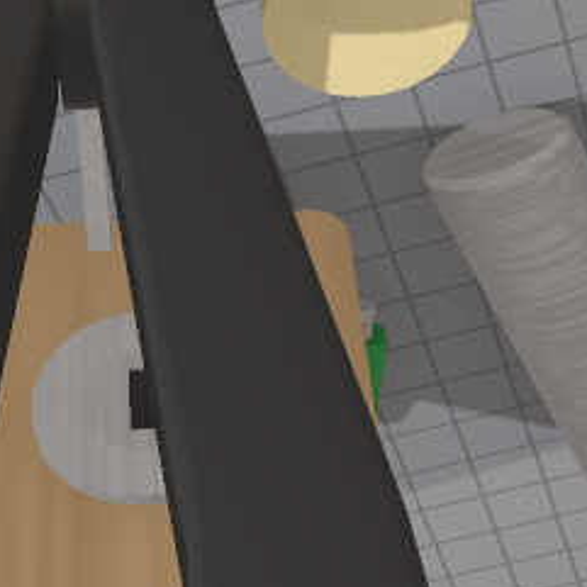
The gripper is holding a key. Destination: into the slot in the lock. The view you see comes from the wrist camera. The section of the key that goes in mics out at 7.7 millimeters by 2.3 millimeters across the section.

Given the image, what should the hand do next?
Move the key 3.2 mm right and 2.6 mm towards the camera. Then push it straight in.
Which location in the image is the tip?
(101, 241)
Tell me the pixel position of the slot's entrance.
(142, 398)
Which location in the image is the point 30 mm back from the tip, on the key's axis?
(83, 34)
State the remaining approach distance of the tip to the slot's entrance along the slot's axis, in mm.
23.6 mm
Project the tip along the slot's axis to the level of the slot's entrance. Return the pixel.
(113, 382)
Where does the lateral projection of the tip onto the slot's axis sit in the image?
(133, 257)
